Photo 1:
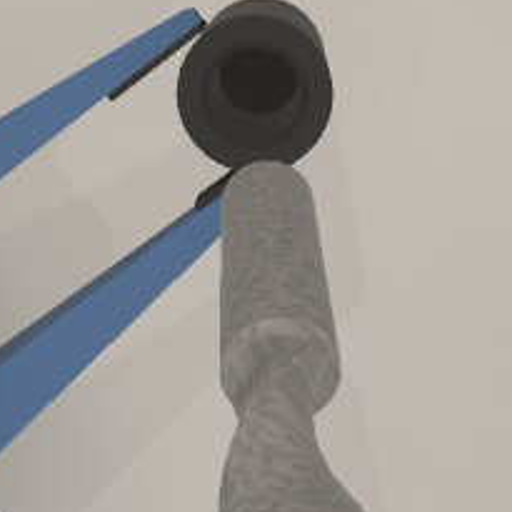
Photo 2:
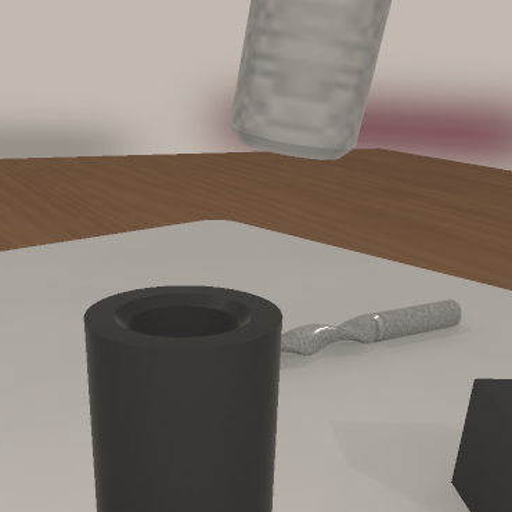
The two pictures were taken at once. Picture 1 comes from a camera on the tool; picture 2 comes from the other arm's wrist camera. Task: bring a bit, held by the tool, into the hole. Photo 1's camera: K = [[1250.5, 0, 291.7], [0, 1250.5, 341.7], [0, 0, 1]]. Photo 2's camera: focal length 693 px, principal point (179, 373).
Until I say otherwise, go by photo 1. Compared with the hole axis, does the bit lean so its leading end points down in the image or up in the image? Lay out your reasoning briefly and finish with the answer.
Leading end at (267, 201)
50 mm back along its center line: (283, 407)
If it were straight, that would be at (256, 326)
The difference has a component of 83.6 px down in the image
At about 10.81 px/mm, that's 83.6 / 10.81 = 7.7 mm
Its back end leans asin(7.7 / 50) = 9° that way, so its leading end points up in the image
=> Up

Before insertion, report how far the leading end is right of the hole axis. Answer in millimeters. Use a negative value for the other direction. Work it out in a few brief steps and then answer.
Leading end at (267, 201), hole at (254, 95)
Gap along the axis ≈ 17.2 mm
Pushed straight in, it lands at (269, 174)
Its miss has a component of 14.1 px right
Scale that way ≈ 7.4 px/mm
Offset = 14.1 / 7.4 = 1.9 mm
=> +1.9

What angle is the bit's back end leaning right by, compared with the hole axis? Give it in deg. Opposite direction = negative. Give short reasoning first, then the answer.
Leading end at (267, 201)
50 mm back along its center line: (283, 407)
If it were straight, that would be at (256, 326)
The difference has a component of 26.2 px right
At about 11.5 px/mm, that's 26.2 / 11.5 = 2.3 mm
Its back end leans asin(2.3 / 50) = 3° that way, so its leading end points left
=> +3

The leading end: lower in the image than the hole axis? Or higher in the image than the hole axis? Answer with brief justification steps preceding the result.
Leading end at (267, 201), hole at (254, 95)
Gap along the axis ≈ 17.2 mm
Pushed straight in, it lands at (269, 174)
Its miss has a component of 78.8 px down in the image
Scale that way ≈ 7.4 px/mm
Offset = 78.8 / 7.4 = 10.6 mm
=> Lower

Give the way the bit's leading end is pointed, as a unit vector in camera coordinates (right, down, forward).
[-0.05, -0.46, 0.88]

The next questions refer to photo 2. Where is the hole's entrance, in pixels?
(183, 313)

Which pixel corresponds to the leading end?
(289, 148)

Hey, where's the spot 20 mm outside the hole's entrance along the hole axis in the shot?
(181, 112)

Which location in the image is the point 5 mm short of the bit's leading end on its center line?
(301, 89)

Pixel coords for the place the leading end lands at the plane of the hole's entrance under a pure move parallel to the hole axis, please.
(279, 328)
